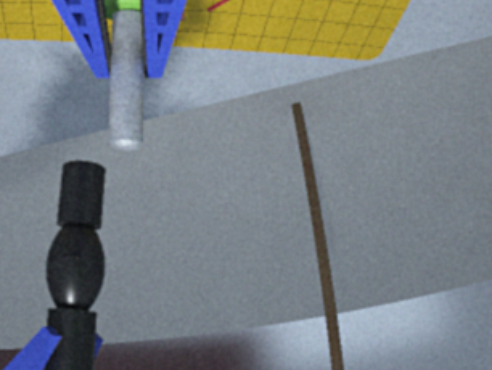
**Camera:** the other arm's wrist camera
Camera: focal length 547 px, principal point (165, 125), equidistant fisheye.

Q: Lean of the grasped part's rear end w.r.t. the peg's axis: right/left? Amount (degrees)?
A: left, 3.4 degrees
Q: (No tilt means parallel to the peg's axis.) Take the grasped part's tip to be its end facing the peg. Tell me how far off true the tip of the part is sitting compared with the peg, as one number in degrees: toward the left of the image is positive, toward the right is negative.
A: -3.4°
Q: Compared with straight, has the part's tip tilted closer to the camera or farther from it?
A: Farther from the camera.
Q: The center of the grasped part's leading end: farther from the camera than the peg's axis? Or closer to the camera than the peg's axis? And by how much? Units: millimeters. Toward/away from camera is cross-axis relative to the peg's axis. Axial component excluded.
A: Can't tell exactly from this view: probably between 28.0 mm farther and 39.0 mm farther. A closer look or another angle would help.
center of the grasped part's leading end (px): (84, 167)
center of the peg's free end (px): (125, 147)
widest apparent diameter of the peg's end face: 25 px
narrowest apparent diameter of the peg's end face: 5 px
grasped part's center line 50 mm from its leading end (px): (71, 320)
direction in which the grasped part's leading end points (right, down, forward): [0.04, -0.92, 0.39]
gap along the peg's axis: 1.4 mm
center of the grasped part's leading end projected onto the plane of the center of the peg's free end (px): (84, 163)
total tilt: 10.5 degrees
